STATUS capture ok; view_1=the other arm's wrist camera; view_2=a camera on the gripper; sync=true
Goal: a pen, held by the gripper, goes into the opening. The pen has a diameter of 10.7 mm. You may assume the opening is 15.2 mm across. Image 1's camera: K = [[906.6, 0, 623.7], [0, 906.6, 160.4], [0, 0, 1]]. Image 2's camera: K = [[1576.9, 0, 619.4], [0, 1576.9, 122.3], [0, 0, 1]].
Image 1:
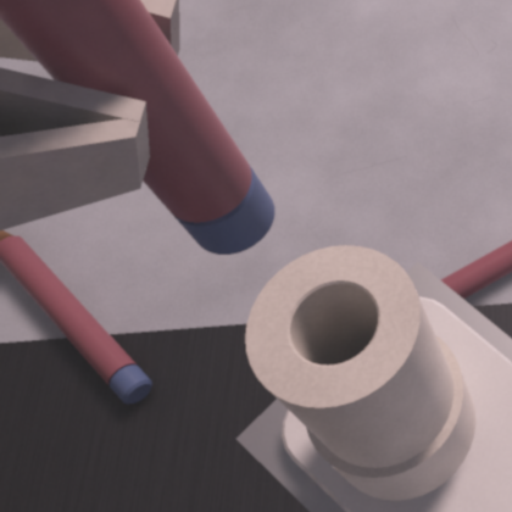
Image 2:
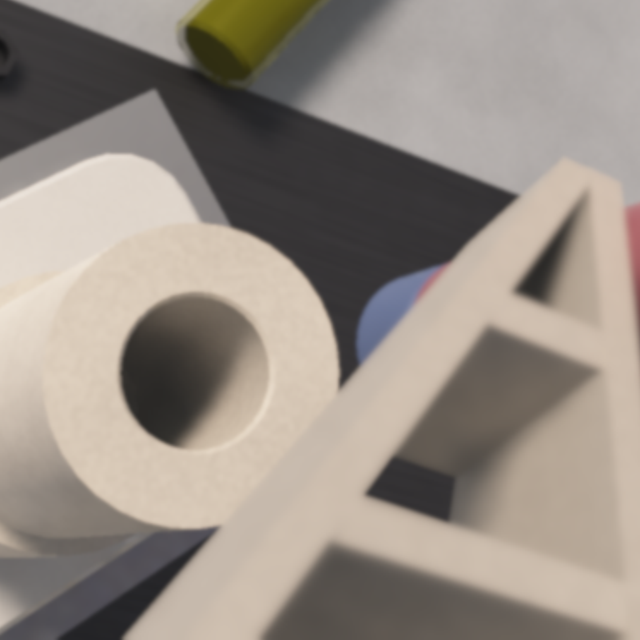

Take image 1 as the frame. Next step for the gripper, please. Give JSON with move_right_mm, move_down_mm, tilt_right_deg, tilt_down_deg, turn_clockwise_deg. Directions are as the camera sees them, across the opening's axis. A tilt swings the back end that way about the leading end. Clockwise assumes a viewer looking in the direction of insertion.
{"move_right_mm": 1.7, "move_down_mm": -2.6, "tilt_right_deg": 1, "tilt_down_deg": 0, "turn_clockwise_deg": 0}
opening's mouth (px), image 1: [333, 322]
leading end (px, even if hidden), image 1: [236, 221]
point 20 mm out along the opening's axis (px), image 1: [301, 275]
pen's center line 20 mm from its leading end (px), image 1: [173, 139]
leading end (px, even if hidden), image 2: [415, 346]
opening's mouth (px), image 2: [198, 372]
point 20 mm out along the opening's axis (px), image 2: [277, 348]
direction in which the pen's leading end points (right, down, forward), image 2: [-0.55, 0.22, 0.80]
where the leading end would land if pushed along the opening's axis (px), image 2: [215, 397]
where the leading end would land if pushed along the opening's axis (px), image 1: [321, 336]
